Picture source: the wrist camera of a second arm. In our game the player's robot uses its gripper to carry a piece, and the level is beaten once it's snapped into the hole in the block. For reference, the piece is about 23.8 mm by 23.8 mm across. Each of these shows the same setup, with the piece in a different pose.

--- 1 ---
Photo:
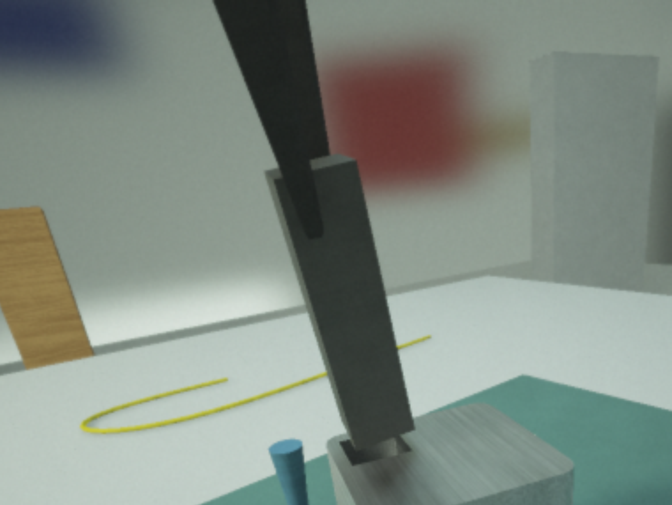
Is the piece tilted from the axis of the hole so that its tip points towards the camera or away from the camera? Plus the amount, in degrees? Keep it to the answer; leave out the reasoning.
10° away
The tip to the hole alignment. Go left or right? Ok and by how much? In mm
2.2 mm left
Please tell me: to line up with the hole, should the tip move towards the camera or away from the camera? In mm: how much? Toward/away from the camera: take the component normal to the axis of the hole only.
1.1 mm towards
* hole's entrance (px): (374, 446)
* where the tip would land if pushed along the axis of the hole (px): (379, 444)

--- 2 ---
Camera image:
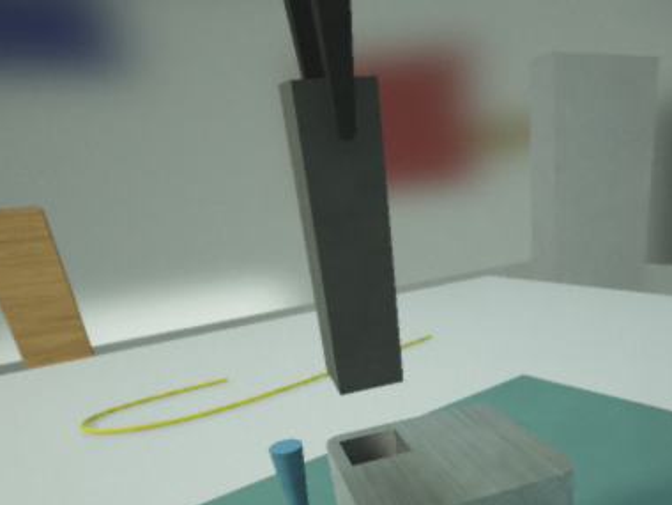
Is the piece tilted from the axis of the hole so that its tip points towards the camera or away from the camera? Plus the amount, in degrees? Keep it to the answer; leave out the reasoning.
8° away
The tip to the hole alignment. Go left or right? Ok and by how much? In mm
0.1 mm right
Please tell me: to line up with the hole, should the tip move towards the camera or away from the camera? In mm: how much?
1.9 mm towards
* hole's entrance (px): (374, 446)
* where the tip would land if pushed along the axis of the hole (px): (373, 444)
